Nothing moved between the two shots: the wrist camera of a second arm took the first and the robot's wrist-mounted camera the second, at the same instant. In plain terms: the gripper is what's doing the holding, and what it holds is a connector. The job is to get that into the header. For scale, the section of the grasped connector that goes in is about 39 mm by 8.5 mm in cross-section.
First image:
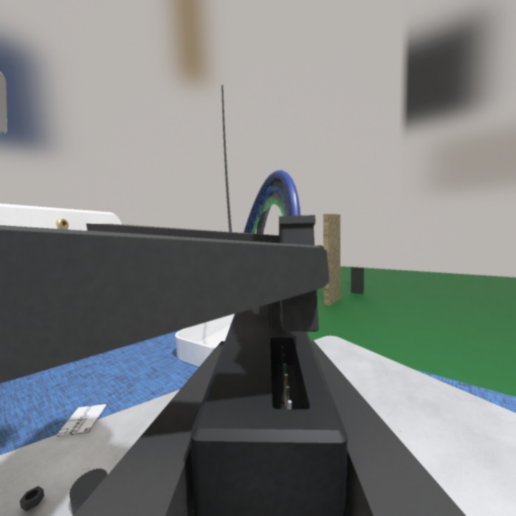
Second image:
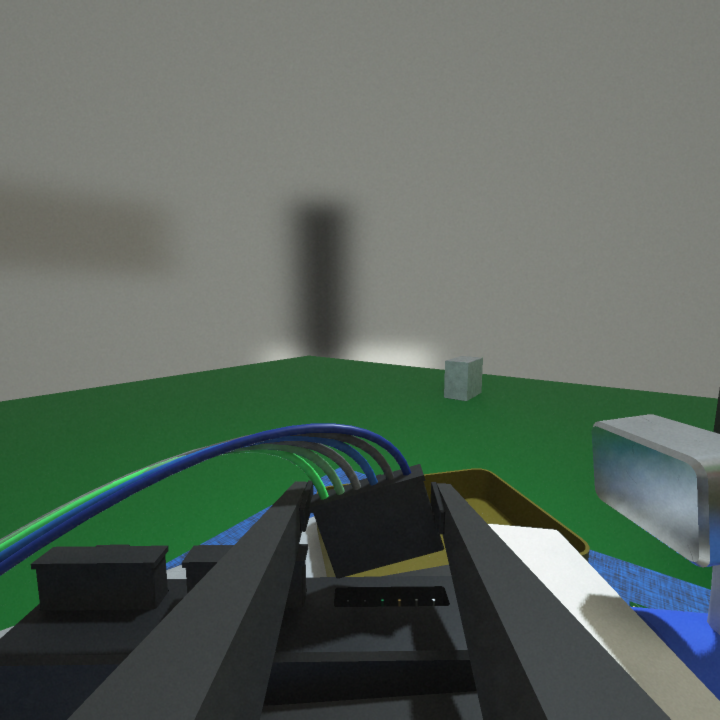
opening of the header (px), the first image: (285, 364)
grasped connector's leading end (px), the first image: (295, 325)
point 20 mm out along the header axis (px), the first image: (285, 302)
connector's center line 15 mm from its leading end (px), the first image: (293, 276)
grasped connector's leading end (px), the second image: (389, 556)
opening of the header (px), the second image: (390, 596)
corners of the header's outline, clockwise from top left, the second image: (335, 587), (444, 586), (450, 605), (333, 607)
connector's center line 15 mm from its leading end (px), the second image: (376, 519)
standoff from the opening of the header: 12.6 mm
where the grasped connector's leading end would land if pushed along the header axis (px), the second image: (389, 589)
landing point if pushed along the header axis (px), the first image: (295, 364)
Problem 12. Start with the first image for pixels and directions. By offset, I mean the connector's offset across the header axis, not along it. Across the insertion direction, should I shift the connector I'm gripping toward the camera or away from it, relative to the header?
I should shift it toward the camera.
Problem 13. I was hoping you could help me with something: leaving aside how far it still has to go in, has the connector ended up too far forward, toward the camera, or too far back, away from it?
back
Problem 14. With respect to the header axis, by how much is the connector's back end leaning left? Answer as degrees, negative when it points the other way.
2
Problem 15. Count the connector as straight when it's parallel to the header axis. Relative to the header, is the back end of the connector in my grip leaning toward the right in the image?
No
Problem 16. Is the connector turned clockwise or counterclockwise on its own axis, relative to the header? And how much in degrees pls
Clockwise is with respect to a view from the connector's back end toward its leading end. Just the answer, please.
2° clockwise
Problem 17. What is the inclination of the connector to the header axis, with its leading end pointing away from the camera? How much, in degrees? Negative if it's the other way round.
-17
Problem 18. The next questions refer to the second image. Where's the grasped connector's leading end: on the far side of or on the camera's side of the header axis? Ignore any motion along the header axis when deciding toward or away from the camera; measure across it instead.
far side
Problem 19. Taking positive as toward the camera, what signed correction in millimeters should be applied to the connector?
+3.0 mm
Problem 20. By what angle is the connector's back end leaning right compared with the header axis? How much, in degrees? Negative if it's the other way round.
-17
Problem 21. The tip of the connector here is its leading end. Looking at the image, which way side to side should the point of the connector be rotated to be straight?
Left
